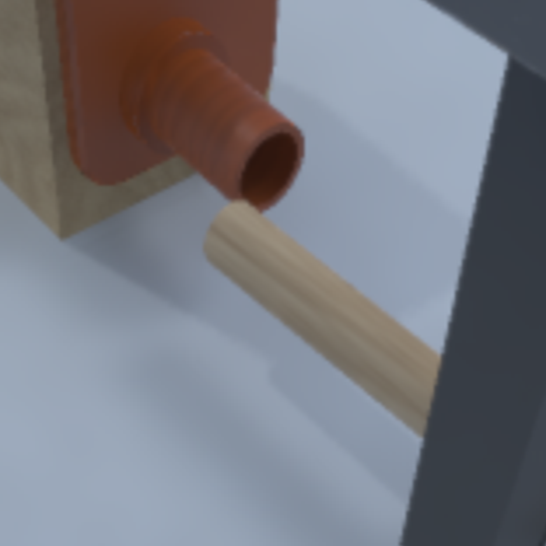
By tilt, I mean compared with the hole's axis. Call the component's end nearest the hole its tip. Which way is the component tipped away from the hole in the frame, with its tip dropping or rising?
dropping

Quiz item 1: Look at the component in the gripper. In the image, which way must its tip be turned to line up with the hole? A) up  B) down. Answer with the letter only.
A

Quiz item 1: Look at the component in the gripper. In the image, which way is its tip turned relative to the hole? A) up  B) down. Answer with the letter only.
B

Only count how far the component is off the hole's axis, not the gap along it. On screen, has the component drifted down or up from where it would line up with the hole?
Down

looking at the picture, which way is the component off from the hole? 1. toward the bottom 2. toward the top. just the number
1

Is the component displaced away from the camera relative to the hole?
No

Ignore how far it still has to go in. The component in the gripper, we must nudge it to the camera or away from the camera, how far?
Away from the camera, 2.9 mm.

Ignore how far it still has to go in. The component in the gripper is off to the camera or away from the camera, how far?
To the camera, 2.9 mm.
